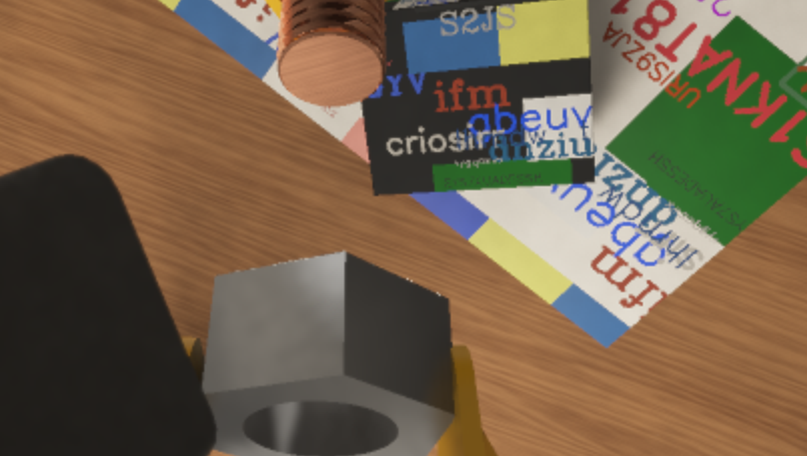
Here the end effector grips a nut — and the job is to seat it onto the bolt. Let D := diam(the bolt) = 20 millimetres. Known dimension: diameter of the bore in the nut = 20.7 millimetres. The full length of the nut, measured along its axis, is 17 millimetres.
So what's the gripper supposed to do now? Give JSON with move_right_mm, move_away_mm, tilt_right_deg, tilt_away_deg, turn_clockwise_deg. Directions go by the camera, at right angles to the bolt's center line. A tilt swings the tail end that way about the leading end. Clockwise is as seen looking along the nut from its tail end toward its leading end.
{"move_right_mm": 0.1, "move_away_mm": 0.0, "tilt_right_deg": 0, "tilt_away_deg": 0, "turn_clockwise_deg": 0}

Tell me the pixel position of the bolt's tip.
(330, 72)

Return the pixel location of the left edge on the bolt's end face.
(280, 71)

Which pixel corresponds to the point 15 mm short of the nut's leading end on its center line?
(320, 416)

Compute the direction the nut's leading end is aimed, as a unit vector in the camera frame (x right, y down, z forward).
[0.03, -0.81, 0.58]

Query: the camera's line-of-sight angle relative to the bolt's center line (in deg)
46°

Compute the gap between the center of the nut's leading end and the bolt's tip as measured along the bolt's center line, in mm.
49.0 mm

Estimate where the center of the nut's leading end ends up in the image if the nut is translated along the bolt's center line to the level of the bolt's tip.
(330, 72)

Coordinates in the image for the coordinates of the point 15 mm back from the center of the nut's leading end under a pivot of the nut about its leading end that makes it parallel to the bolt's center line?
(320, 416)
